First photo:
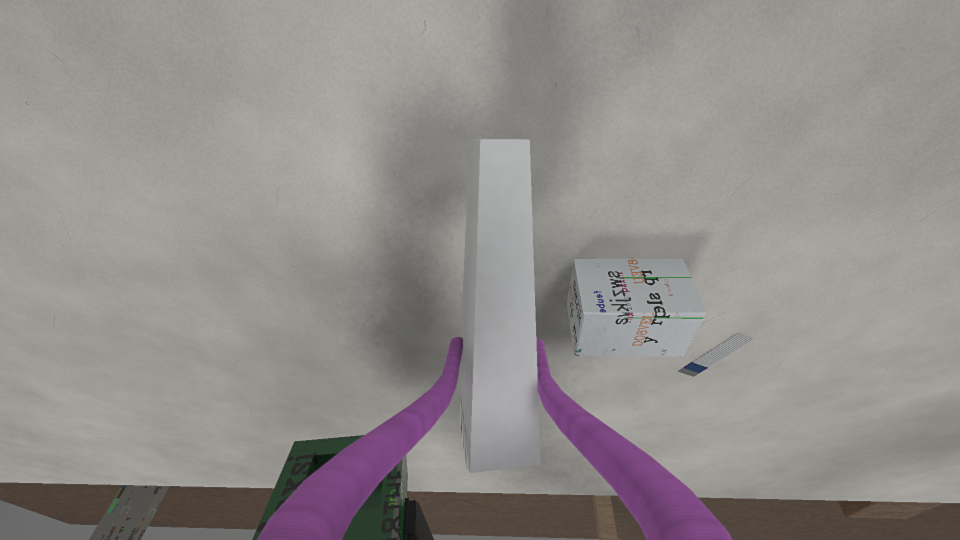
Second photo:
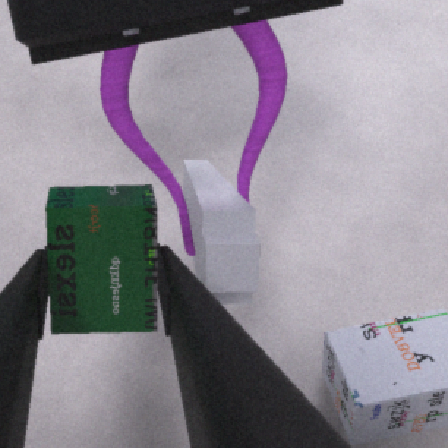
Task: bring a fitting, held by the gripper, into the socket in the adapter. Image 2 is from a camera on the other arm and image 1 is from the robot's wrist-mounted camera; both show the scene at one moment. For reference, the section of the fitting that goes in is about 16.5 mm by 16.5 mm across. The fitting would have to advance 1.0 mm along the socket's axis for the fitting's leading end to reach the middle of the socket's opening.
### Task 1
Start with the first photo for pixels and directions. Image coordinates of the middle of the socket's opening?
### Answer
(344, 479)
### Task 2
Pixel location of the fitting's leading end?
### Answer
(494, 444)
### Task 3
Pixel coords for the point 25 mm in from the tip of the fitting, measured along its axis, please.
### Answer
(494, 362)
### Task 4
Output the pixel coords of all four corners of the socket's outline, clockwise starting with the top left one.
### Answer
(313, 455), (386, 448), (379, 507), (291, 517)
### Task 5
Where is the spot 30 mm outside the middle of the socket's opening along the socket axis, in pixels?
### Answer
(329, 372)
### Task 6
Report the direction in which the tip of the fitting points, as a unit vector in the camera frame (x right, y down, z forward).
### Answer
[0.00, 0.95, 0.32]
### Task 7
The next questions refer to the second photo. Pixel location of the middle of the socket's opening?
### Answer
(106, 255)
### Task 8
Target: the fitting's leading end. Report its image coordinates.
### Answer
(232, 268)
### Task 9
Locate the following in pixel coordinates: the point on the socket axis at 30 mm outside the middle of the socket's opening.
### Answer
(104, 215)
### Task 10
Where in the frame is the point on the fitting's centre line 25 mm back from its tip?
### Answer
(217, 233)
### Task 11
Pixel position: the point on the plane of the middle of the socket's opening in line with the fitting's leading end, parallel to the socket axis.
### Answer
(233, 270)
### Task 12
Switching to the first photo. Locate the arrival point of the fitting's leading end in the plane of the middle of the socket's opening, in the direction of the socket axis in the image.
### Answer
(493, 447)
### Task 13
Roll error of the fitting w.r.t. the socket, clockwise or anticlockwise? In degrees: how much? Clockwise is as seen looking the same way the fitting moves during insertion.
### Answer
0.4 degrees anticlockwise
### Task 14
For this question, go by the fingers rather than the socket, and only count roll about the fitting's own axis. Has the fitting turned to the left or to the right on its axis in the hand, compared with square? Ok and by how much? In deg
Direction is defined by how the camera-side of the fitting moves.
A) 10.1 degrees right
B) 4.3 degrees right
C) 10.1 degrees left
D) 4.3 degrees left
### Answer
A
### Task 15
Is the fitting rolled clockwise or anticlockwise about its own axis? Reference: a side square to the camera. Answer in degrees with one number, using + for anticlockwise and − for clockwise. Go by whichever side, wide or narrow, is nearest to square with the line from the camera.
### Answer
+9.9
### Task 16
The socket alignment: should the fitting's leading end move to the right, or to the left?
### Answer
Left
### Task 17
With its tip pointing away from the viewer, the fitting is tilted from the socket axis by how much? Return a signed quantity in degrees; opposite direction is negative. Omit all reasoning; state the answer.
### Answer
0.0
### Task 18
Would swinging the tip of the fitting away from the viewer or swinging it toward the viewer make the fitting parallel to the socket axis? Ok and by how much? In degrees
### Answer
0.0 degrees
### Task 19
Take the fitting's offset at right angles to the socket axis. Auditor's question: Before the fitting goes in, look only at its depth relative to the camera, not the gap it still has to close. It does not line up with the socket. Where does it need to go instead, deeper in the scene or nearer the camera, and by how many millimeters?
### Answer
Nearer the camera, 3.9 mm
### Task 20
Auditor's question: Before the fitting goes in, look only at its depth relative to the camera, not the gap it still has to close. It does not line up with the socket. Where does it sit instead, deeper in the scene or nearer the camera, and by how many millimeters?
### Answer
Deeper in the scene, 3.9 mm
